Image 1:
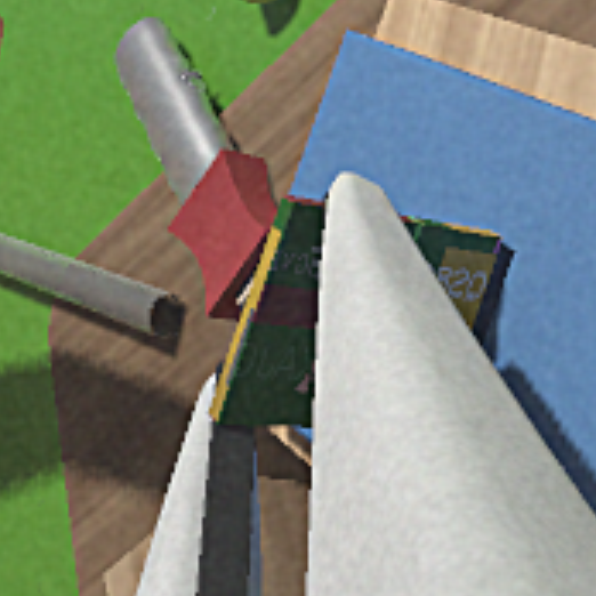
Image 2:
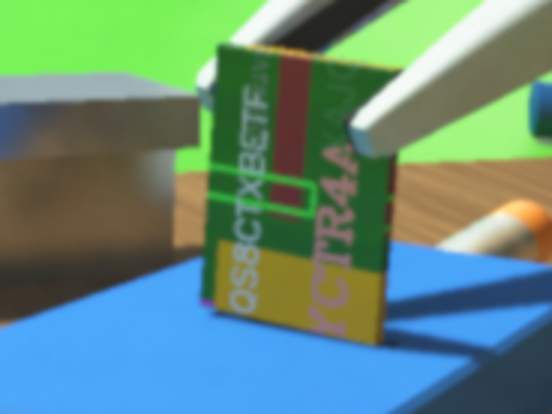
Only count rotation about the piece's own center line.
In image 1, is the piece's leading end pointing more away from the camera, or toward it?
Away
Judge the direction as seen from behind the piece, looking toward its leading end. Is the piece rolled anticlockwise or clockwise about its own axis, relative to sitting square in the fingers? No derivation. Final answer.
Anticlockwise
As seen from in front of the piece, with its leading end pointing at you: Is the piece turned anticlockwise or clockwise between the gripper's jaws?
Clockwise
